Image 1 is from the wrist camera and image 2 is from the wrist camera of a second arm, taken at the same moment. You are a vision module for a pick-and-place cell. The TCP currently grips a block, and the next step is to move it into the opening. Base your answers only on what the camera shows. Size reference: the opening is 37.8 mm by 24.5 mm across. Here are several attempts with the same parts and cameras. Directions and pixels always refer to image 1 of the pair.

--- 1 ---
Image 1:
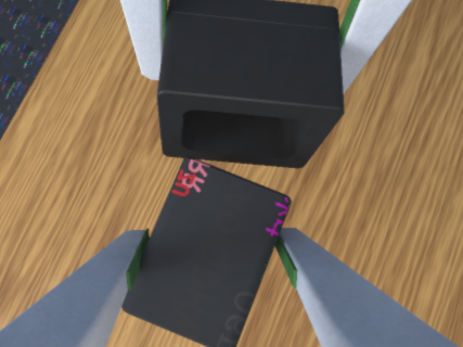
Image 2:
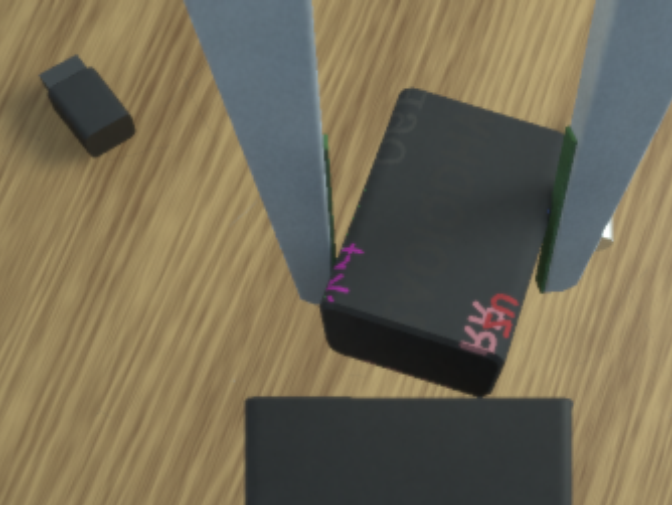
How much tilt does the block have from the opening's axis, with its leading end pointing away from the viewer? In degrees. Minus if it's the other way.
-10

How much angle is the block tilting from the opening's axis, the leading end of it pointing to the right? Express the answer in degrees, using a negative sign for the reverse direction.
+19

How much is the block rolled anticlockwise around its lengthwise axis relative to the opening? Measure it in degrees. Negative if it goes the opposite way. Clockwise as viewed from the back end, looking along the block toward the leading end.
0
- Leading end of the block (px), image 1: (235, 182)
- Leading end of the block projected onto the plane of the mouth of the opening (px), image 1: (237, 150)

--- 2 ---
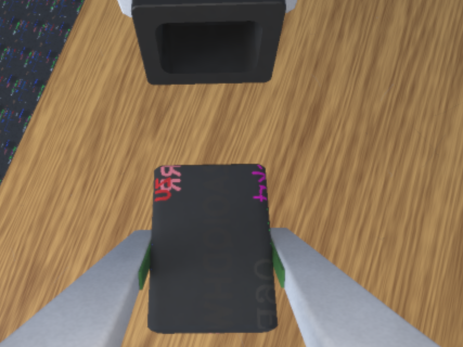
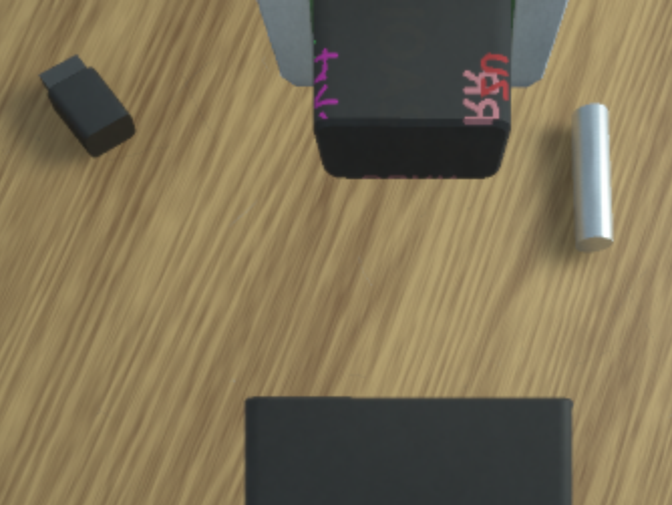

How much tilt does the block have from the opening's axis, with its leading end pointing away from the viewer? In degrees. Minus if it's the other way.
0

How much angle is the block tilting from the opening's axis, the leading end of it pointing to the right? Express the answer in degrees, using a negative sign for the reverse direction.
0

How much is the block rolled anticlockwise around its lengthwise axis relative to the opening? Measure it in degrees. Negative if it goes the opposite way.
0
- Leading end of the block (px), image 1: (209, 178)
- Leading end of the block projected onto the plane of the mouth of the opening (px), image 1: (207, 64)

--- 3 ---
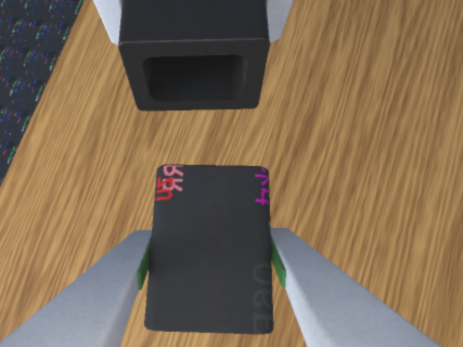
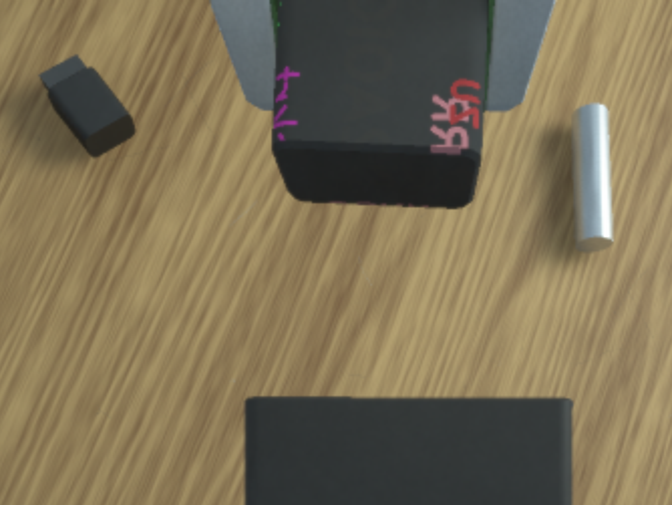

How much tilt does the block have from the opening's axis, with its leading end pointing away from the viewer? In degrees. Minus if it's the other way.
-1

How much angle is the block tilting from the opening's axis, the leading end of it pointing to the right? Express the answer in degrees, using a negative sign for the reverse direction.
+2

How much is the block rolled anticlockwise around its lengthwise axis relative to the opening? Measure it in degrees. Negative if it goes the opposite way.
0
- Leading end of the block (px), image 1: (212, 178)
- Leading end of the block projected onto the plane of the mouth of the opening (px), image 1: (210, 80)
